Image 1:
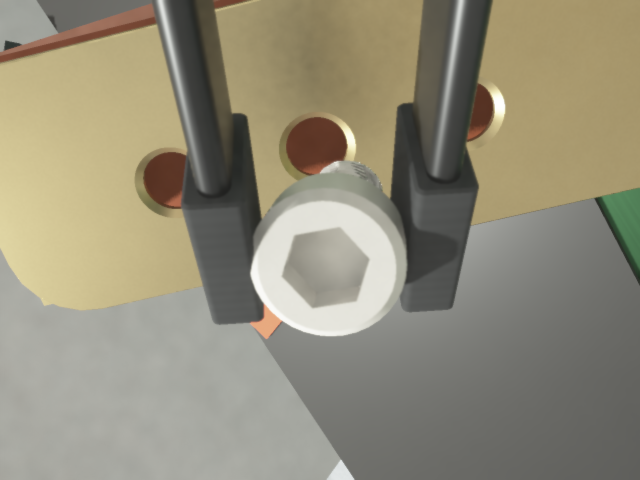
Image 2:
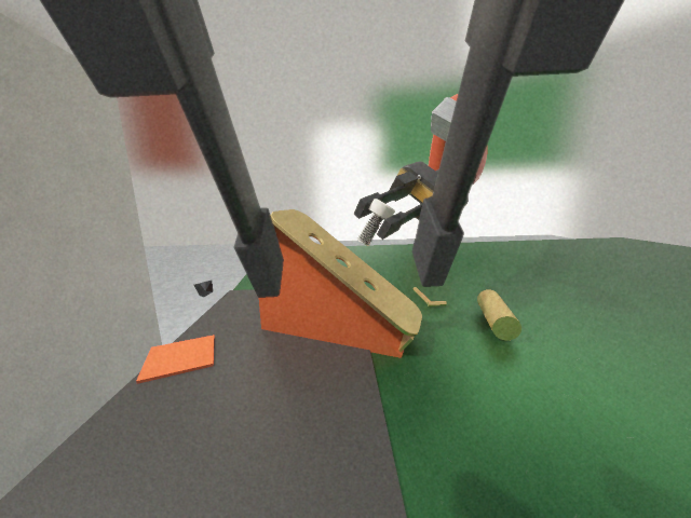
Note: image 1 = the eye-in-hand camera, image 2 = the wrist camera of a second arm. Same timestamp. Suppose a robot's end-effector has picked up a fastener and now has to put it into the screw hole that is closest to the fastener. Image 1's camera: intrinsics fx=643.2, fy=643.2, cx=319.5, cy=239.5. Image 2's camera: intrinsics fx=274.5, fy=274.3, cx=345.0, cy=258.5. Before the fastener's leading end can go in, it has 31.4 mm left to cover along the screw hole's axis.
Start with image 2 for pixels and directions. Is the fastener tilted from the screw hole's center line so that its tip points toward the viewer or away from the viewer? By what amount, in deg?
10 degrees toward
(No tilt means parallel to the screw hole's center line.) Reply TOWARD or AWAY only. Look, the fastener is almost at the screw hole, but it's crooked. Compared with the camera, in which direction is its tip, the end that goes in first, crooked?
TOWARD
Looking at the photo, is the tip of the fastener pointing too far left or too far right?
It's pointing too far right.
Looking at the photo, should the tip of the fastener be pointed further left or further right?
It should be pointed further left.
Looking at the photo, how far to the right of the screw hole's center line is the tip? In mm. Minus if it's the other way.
5.2
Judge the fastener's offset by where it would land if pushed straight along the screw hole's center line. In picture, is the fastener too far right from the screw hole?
Yes
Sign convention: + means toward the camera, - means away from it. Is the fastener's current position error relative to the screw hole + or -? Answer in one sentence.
The error is +.
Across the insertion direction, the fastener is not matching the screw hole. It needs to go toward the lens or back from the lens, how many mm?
Back from the lens, 2.2 mm.
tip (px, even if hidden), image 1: (348, 194)
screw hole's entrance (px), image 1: (317, 149)
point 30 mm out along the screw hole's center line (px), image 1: (322, 191)
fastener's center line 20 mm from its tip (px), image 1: (340, 221)
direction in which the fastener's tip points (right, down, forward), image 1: [0.12, -0.32, 0.94]
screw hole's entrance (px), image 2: (343, 261)
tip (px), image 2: (362, 242)
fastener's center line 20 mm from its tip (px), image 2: (372, 225)
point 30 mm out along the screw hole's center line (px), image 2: (358, 240)
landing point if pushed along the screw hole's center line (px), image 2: (346, 264)
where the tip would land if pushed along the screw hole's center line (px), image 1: (338, 149)
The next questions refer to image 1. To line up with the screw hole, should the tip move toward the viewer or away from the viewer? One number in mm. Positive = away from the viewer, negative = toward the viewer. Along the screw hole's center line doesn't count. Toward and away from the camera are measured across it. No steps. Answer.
-1.1
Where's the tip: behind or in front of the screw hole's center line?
behind
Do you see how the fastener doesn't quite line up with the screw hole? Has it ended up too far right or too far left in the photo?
It's ended up too far right.
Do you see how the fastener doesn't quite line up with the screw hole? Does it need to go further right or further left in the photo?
It needs to go further left.
